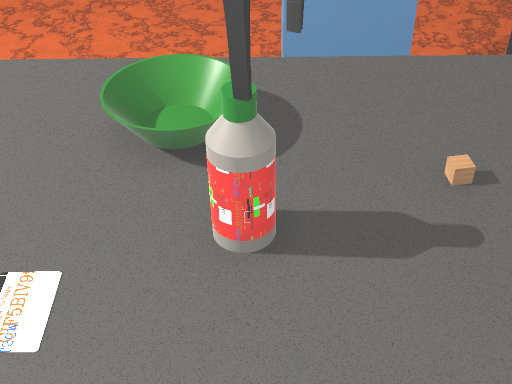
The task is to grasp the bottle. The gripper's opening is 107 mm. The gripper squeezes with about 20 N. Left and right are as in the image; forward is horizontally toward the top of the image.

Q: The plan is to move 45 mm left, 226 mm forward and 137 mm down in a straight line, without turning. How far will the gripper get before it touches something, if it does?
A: About 46 mm
